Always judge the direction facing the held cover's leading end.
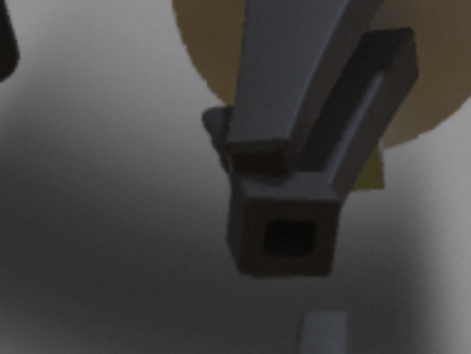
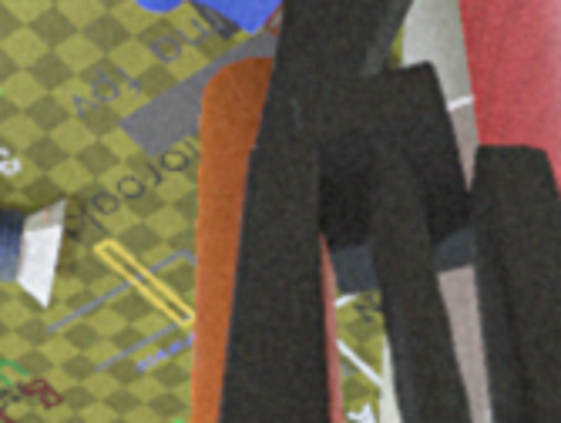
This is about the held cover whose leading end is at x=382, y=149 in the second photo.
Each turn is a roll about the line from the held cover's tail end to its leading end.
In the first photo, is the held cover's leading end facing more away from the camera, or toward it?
toward
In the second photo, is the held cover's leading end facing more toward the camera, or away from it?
away
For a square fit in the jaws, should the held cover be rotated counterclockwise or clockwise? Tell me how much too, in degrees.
counterclockwise, 16°
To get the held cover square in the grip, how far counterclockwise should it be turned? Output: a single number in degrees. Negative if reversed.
16
